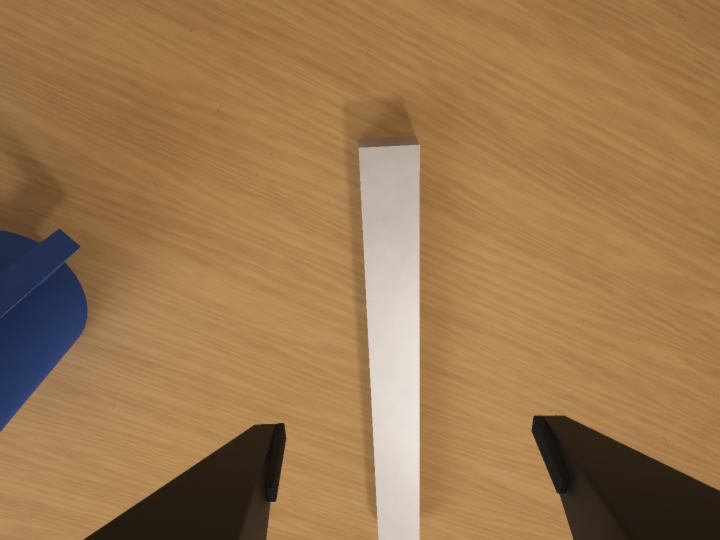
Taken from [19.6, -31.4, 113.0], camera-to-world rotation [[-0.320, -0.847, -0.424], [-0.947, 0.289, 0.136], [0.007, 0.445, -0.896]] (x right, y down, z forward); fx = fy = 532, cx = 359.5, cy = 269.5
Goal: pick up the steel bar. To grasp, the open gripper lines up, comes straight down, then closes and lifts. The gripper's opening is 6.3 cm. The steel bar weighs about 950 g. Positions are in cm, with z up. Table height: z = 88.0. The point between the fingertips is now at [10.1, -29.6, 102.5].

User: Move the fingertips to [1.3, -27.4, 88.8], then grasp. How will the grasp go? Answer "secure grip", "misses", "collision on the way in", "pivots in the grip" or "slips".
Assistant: secure grip
